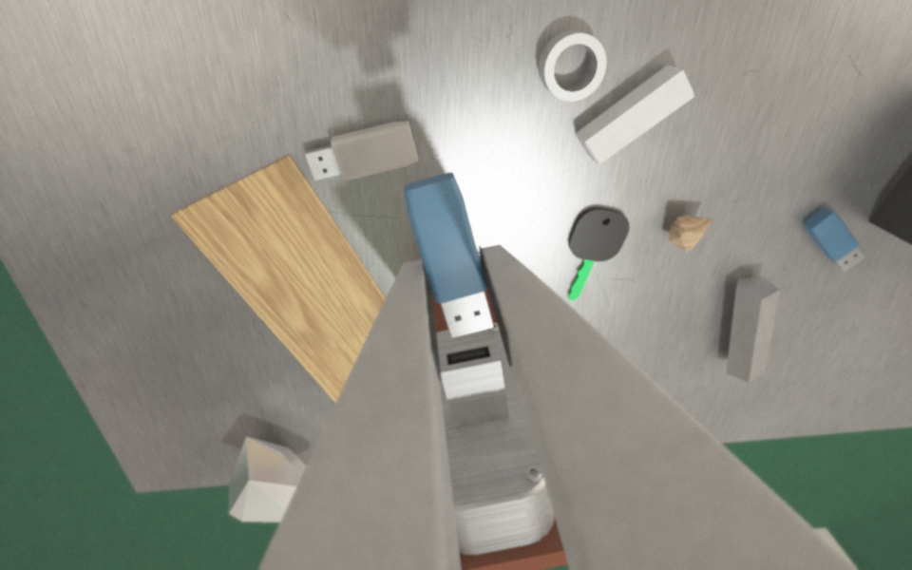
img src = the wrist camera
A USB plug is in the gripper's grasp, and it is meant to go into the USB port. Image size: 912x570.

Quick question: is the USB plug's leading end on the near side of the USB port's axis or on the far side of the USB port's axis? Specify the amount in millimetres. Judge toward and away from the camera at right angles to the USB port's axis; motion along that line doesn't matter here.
1.7 mm to the far side

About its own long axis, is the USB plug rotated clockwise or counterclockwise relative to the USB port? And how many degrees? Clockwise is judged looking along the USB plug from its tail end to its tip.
0°

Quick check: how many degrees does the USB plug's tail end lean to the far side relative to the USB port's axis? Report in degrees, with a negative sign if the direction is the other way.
7

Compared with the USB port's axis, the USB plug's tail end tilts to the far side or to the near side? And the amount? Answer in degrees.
7° to the far side

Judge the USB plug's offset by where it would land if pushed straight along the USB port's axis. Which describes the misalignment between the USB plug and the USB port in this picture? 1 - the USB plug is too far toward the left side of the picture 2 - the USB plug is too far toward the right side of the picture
2

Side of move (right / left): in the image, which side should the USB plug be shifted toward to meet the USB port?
Left

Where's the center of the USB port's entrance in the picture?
(468, 355)

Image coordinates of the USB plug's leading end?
(471, 328)

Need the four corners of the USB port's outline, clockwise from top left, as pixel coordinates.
(446, 354), (488, 345), (491, 357), (447, 365)

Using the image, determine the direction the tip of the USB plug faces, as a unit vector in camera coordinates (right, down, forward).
[0.25, 0.86, 0.44]

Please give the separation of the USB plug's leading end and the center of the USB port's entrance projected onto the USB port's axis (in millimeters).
7.9

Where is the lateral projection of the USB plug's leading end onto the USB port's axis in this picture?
(463, 334)

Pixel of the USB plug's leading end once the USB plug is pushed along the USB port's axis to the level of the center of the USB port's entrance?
(475, 350)

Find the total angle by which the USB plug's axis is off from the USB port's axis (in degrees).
9

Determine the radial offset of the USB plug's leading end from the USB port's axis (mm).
2.9
